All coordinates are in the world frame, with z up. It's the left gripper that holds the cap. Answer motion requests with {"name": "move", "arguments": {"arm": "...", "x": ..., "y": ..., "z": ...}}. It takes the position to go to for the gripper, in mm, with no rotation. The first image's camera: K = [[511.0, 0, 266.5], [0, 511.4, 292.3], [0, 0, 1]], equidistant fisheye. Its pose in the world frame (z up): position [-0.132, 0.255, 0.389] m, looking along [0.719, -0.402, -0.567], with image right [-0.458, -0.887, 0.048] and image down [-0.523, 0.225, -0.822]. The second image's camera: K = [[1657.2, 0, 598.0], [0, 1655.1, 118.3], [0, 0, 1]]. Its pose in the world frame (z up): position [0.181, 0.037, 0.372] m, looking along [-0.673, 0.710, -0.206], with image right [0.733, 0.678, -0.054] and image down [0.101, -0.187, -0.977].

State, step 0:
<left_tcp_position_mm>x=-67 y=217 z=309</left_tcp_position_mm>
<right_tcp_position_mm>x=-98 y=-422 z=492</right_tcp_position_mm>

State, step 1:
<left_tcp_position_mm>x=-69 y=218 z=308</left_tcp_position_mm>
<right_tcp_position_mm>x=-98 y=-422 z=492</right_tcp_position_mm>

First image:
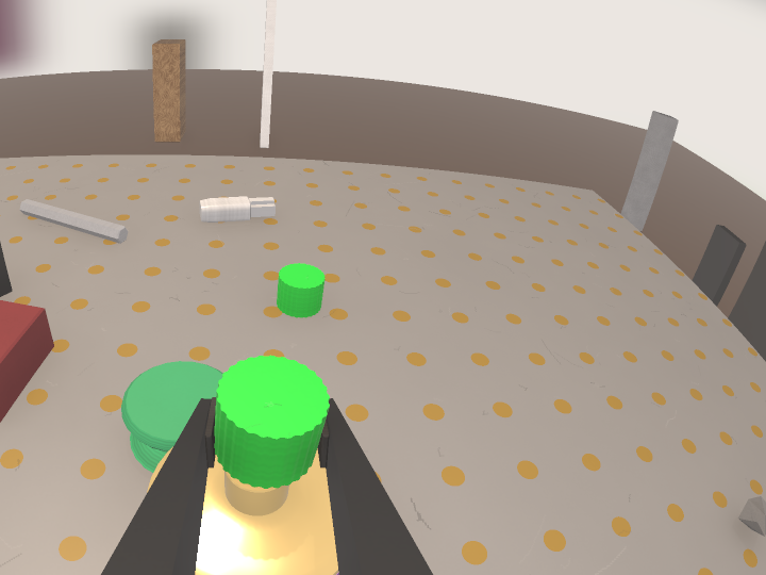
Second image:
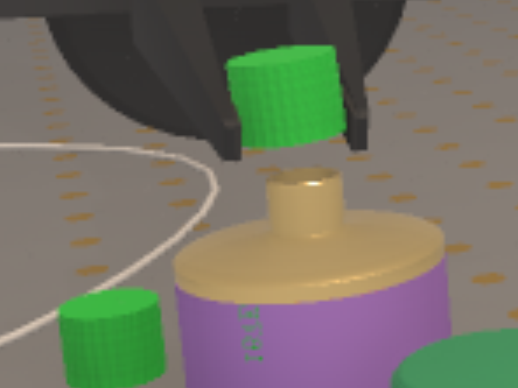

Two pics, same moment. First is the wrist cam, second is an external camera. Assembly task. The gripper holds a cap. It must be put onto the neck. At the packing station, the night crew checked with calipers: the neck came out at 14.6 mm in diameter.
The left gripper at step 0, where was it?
x=-67 y=217 z=309

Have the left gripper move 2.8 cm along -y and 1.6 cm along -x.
{"name": "move", "arguments": {"arm": "left", "x": -85, "y": 190, "z": 308}}
